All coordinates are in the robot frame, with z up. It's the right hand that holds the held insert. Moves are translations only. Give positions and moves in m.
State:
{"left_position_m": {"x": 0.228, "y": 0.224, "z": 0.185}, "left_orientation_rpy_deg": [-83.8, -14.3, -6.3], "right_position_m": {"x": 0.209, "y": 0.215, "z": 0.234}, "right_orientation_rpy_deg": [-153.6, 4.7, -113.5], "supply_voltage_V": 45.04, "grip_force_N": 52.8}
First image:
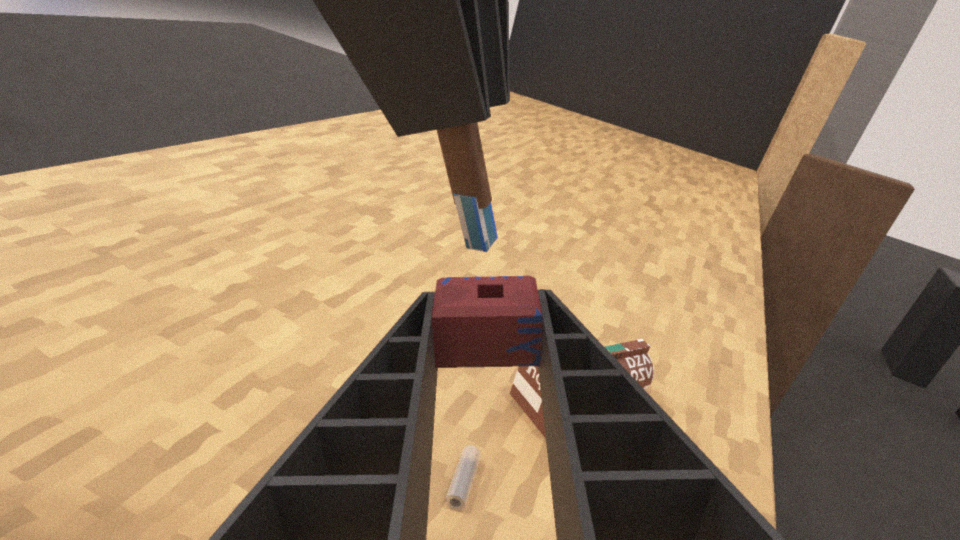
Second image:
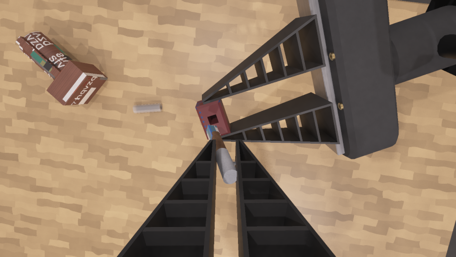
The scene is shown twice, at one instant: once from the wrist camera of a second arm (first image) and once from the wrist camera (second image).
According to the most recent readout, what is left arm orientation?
[-83.8, -14.3, -6.3]
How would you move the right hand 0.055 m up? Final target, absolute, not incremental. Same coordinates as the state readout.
{"x": 0.209, "y": 0.215, "z": 0.289}
